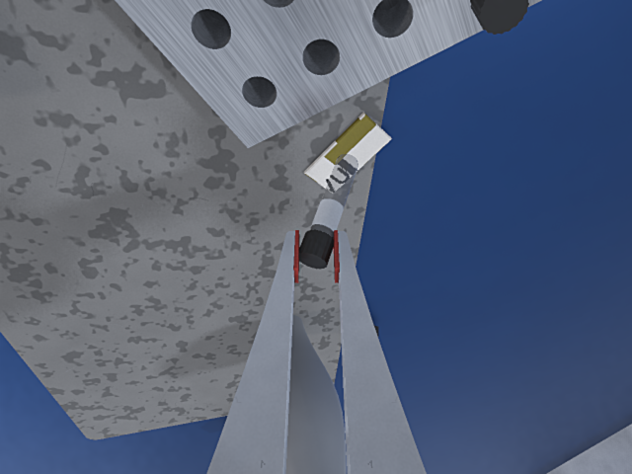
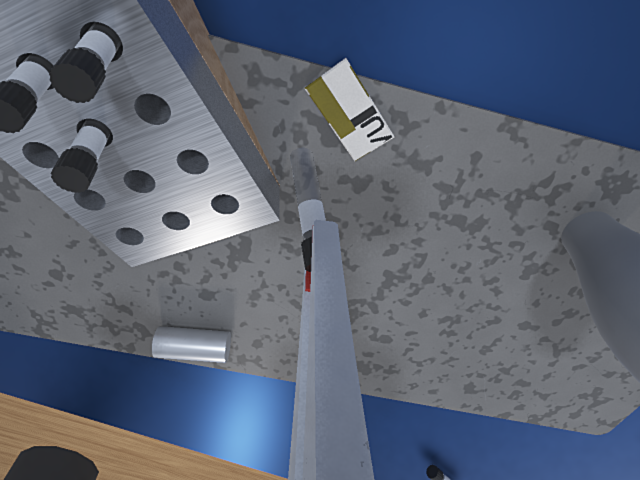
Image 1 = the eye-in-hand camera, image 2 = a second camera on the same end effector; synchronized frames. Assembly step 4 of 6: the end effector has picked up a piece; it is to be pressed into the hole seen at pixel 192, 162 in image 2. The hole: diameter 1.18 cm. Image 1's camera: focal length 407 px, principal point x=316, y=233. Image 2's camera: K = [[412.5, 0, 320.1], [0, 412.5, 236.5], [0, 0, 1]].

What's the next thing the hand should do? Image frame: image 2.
Tilt the piece's tail end 10° to the left and 18° nearer to the camera, pivoting on its leading end. Shift the piece 39.8 mm to the left and 11.9 mm further from the camera. Then guide it straight in.
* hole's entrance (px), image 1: x=321, y=57
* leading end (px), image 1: x=348, y=160
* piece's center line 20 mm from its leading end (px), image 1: x=333, y=201
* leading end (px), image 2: x=301, y=153
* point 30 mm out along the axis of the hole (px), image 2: x=180, y=217
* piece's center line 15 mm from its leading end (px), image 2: x=307, y=188
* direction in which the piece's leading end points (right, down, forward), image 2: [-0.17, -0.91, 0.38]
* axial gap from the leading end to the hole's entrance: 2.4 mm
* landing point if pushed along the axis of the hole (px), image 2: x=300, y=150
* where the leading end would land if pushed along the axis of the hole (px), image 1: x=347, y=156
